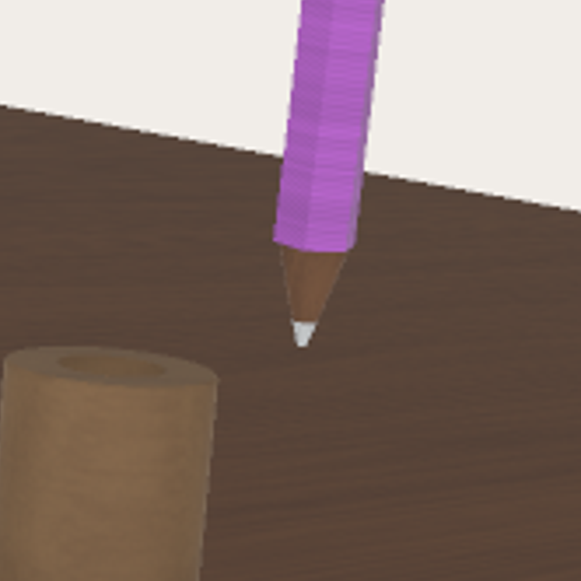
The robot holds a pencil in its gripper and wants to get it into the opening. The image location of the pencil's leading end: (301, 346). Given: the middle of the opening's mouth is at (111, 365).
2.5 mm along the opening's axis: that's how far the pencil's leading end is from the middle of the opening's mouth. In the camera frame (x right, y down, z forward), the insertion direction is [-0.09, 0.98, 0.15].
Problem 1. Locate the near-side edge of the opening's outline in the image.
(108, 375)
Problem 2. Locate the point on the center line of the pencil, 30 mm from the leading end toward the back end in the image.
(331, 98)
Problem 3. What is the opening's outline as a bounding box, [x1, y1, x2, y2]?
[56, 355, 166, 376]
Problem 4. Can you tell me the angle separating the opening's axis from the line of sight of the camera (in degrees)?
80 degrees
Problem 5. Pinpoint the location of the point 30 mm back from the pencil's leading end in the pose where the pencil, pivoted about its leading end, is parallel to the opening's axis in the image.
(326, 95)
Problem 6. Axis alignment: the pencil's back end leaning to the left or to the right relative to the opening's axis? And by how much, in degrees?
Right, 1 degree
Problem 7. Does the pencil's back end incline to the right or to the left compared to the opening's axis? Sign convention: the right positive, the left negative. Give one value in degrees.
1
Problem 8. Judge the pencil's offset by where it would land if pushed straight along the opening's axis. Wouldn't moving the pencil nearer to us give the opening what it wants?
Yes
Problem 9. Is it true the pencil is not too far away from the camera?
No
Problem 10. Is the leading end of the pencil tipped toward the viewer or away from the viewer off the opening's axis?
Away
